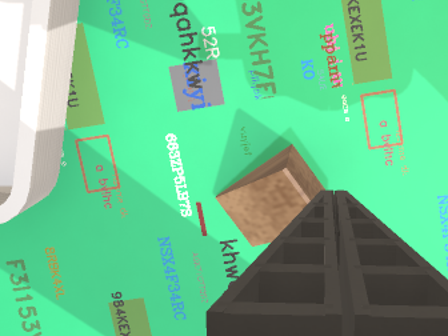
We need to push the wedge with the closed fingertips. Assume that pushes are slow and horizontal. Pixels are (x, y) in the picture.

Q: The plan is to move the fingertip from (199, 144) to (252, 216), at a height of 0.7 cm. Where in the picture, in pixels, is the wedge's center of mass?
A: (280, 197)

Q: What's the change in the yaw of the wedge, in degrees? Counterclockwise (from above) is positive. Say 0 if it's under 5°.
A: 42
